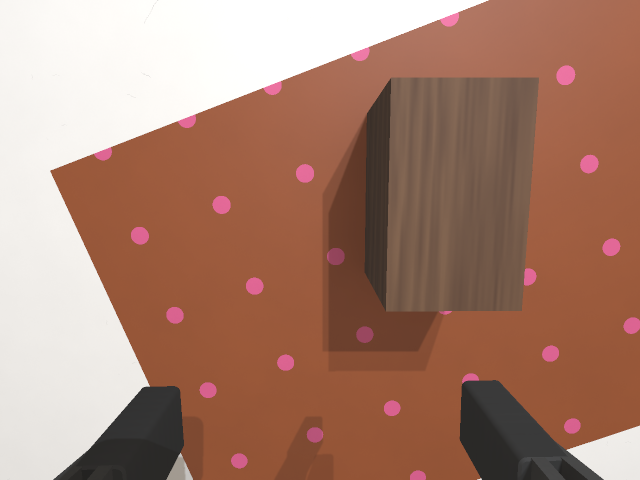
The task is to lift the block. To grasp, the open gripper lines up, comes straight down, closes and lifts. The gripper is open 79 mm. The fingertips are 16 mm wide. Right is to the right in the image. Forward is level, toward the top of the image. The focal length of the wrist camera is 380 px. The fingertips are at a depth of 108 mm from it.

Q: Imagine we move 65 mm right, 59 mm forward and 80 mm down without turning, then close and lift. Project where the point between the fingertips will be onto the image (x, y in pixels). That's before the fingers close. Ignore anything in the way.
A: [457, 197]

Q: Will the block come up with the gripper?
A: Yes

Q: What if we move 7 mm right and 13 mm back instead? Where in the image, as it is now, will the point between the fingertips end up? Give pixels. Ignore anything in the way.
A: [344, 454]

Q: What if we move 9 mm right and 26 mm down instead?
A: [345, 370]

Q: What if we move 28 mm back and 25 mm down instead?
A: [320, 445]

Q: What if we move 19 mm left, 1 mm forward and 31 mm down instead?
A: [270, 360]

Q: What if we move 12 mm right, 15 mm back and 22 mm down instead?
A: [354, 417]

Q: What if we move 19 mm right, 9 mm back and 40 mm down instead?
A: [368, 375]

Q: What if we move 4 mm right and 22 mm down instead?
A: [331, 376]
